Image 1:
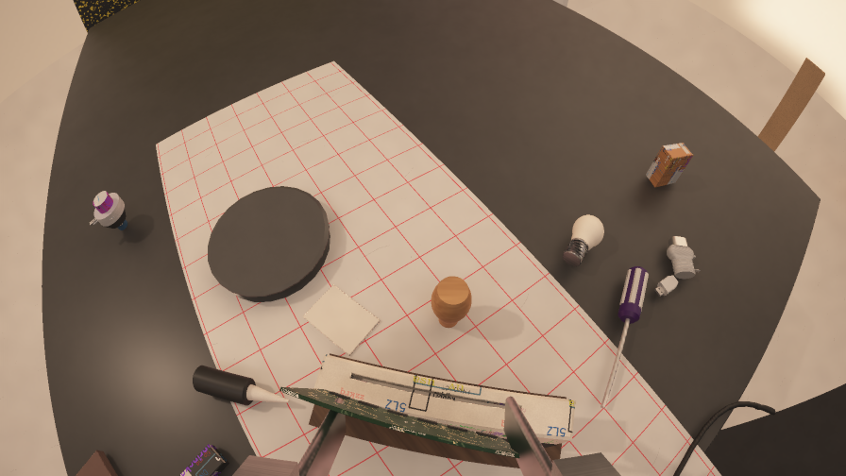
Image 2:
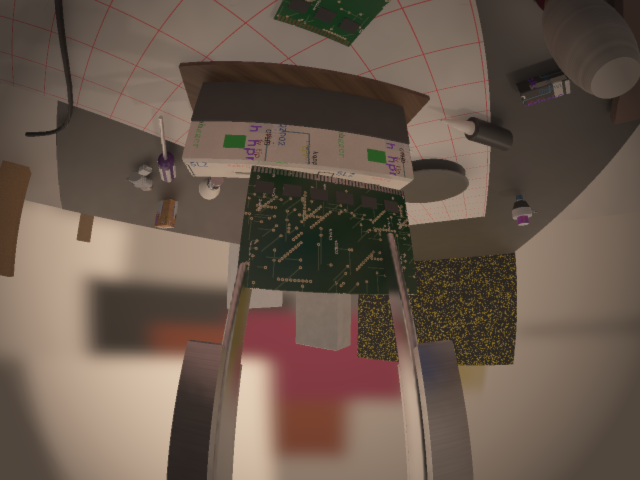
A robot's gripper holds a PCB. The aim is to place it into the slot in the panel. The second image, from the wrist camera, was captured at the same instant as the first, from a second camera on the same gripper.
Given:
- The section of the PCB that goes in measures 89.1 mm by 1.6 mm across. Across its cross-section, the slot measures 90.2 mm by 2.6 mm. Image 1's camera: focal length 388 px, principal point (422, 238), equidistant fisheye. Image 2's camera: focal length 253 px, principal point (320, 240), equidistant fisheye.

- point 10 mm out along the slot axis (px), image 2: (310, 193)
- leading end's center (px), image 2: (333, 177)
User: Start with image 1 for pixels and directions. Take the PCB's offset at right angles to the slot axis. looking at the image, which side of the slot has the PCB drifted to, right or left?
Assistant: left
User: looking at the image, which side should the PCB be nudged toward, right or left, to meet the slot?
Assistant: right
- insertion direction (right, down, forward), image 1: [0.00, 0.56, 0.83]
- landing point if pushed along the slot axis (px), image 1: (409, 418)
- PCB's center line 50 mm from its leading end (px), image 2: (336, 266)
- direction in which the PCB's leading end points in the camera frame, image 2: [0.00, -0.93, 0.37]
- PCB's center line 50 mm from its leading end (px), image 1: (404, 426)
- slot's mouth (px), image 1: (435, 394)
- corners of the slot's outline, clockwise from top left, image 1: (353, 373), (519, 405), (518, 410), (352, 378)
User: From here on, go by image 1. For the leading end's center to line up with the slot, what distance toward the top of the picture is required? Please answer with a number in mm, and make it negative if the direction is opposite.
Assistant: 12.6
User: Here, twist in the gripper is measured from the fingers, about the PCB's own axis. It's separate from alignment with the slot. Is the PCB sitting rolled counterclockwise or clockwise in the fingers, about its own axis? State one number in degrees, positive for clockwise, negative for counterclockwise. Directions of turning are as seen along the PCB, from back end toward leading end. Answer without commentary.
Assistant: 15.6
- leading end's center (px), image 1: (409, 416)
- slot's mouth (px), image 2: (310, 178)
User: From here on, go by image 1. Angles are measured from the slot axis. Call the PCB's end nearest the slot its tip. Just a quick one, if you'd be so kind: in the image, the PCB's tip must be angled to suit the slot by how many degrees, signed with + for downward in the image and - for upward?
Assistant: +11.4°
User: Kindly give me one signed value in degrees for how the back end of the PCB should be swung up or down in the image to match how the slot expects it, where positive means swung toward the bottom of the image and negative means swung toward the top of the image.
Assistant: -11.4°
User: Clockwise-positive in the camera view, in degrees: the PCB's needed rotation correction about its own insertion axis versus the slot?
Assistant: -3.4°
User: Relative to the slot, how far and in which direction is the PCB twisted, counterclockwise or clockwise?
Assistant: It's twisted 3.4° clockwise.
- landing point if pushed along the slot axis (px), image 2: (333, 169)
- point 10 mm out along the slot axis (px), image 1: (436, 390)
